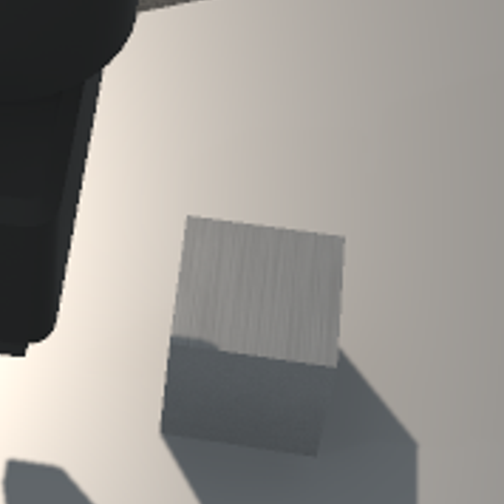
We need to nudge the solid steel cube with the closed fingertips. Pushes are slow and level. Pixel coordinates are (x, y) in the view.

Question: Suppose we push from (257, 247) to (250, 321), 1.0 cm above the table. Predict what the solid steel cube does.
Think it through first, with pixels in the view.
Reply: In the view, it goes mostly down.
The center of mass is at (251, 335). Projected to the push's height, it's at (247, 361).
The push's line passes through the center of mass.
Pushing down, through the center of mass, slides it with almost no turn.
Answer: It slides along with almost no turn.
